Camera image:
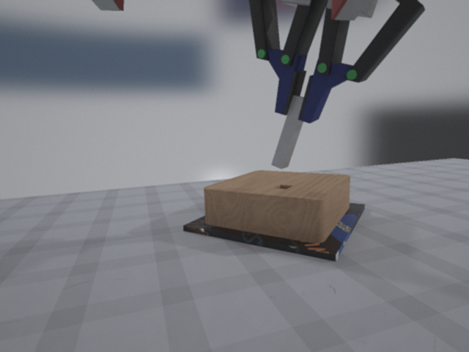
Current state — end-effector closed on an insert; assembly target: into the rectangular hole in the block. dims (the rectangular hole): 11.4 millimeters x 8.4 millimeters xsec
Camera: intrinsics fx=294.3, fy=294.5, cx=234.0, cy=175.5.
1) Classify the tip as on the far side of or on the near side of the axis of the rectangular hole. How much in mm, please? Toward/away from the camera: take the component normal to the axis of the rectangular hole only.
Hard to tell from this view: probably between 10 mm to the near side and 3 mm to the far side. A closer look or another angle would help.
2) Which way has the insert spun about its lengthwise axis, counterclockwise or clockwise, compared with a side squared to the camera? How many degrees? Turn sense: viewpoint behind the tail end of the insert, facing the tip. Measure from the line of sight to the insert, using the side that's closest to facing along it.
Unclear from this view: somewhere between 41 degrees clockwise and 13 degrees clockwise. I'd look again from closer, or from another side.
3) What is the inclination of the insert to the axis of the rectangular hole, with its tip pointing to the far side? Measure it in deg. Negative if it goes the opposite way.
7
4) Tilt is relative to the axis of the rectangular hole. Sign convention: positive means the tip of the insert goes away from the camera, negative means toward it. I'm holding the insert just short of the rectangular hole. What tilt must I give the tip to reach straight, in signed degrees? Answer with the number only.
-7
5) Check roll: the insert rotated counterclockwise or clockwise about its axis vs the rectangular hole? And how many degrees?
Unclear from this view: probably between 20 degrees clockwise and 8 degrees counterclockwise. I'd look again from closer, or from another side.
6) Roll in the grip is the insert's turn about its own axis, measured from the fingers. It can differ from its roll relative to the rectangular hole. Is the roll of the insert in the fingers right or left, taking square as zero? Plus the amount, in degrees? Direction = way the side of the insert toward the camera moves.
Can't tell exactly from this view: somewhere between 12 degrees left and 16 degrees right. A closer look or another angle would help.
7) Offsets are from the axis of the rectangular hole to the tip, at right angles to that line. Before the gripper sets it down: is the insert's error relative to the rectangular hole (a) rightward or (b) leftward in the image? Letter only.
b
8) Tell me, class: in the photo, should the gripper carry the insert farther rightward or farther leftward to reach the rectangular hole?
It should carry it farther rightward.
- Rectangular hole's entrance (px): (283, 186)
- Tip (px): (279, 166)
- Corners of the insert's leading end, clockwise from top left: (271, 165), (277, 163), (287, 167), (281, 169)
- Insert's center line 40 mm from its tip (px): (300, 103)
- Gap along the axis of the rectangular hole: 14 mm
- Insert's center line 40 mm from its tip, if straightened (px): (279, 100)
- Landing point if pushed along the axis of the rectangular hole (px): (279, 188)
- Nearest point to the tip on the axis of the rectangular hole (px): (282, 165)
